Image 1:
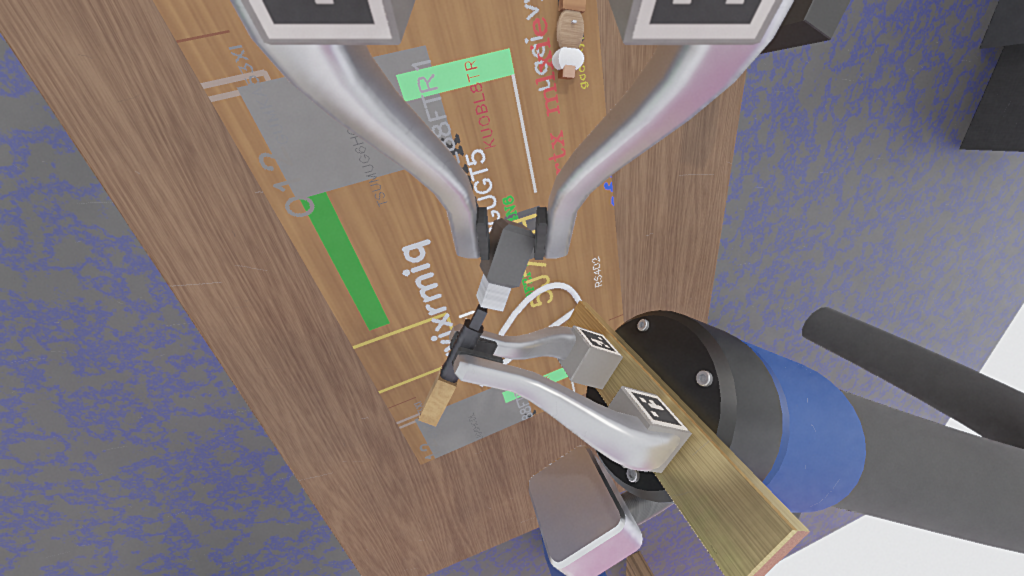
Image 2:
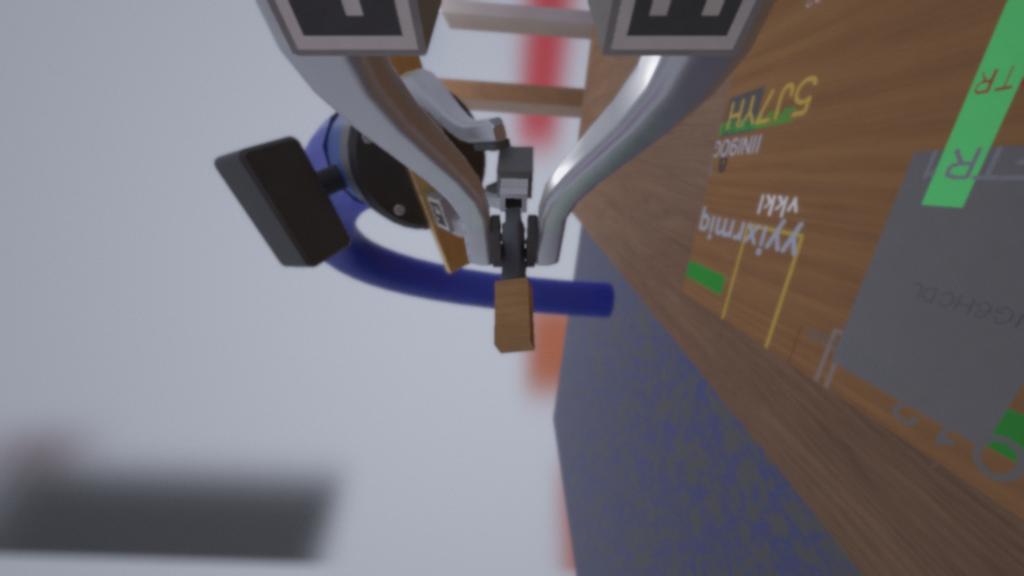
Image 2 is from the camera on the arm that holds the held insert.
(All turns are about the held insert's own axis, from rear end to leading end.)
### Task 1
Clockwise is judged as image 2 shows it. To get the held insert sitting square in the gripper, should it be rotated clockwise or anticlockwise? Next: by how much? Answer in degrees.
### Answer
13 degrees clockwise

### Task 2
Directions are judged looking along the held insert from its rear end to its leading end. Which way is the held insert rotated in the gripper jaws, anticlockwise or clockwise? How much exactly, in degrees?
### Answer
13 degrees anticlockwise
